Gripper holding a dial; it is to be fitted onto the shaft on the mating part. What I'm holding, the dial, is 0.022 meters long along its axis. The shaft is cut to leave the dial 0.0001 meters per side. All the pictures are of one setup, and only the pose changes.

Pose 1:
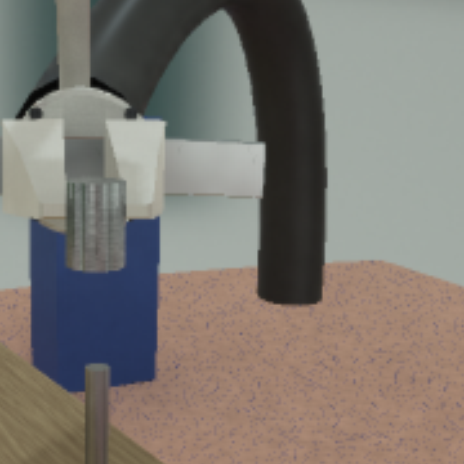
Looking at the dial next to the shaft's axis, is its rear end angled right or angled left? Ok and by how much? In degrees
0°
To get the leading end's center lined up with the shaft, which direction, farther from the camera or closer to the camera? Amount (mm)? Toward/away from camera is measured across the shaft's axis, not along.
closer, 2 mm
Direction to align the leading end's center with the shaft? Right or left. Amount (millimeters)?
right, 1 mm

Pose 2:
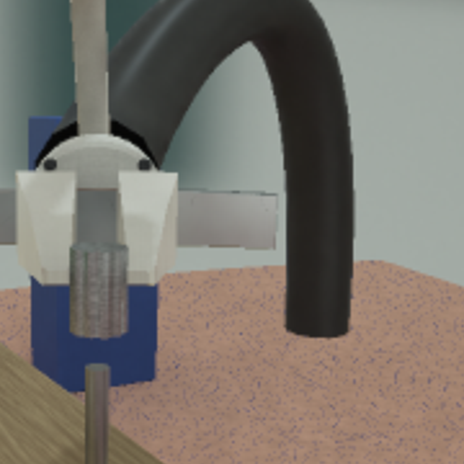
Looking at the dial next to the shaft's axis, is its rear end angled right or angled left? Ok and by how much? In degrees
0°
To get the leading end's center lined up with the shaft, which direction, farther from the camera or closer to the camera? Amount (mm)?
0 mm
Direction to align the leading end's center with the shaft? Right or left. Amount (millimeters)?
0 mm

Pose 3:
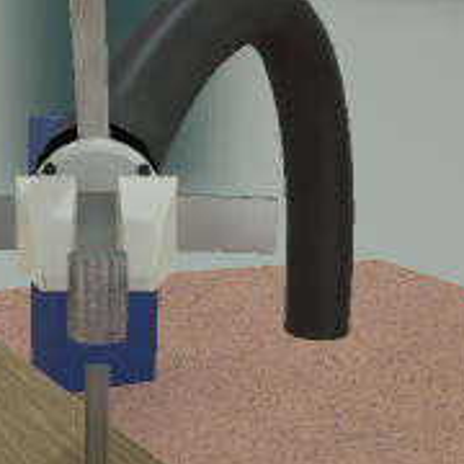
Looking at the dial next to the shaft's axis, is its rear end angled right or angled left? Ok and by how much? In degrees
0°
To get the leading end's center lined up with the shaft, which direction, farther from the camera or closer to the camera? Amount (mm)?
0 mm
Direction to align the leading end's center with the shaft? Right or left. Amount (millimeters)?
0 mm

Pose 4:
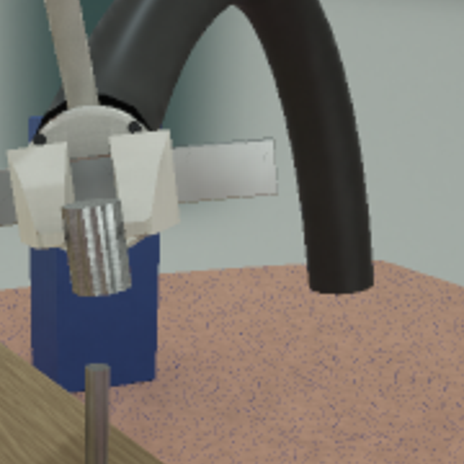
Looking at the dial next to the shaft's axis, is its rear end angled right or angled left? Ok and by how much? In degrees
left, 8°
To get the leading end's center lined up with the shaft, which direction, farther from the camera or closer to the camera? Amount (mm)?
farther, 2 mm
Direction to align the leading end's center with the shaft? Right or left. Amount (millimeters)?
left, 1 mm

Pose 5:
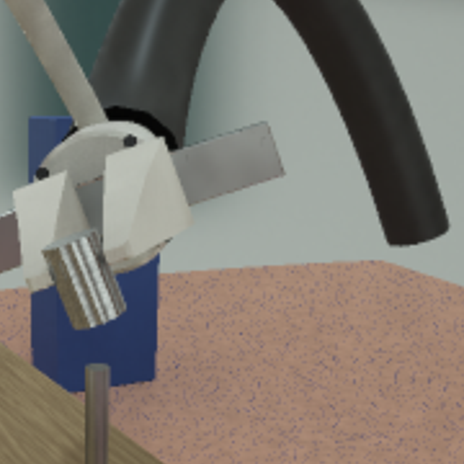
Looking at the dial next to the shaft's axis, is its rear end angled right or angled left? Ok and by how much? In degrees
left, 21°
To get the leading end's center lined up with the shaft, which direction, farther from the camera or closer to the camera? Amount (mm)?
closer, 2 mm
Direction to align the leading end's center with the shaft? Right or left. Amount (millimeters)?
left, 1 mm

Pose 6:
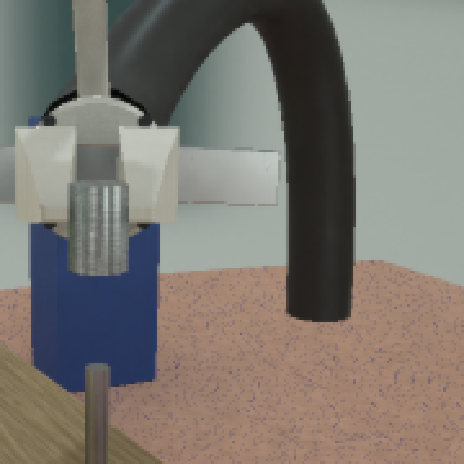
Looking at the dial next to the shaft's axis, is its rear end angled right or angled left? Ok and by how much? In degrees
0°
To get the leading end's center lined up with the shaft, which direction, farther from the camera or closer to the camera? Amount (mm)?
0 mm
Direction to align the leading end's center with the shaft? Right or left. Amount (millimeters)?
0 mm

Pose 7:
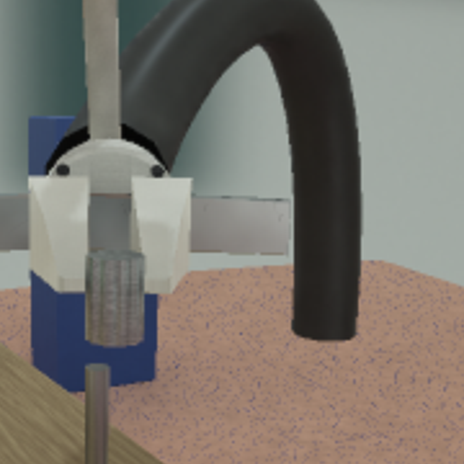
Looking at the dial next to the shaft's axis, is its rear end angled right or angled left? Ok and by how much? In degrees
0°
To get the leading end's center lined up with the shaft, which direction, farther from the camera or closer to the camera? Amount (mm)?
farther, 1 mm
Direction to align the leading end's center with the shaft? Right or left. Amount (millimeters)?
left, 4 mm

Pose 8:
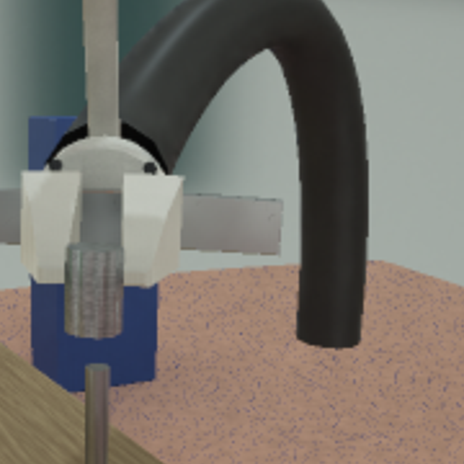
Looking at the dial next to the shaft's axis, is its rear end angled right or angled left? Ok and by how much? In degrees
right, 1°
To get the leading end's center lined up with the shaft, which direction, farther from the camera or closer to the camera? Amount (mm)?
0 mm
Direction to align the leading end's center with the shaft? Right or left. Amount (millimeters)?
right, 1 mm
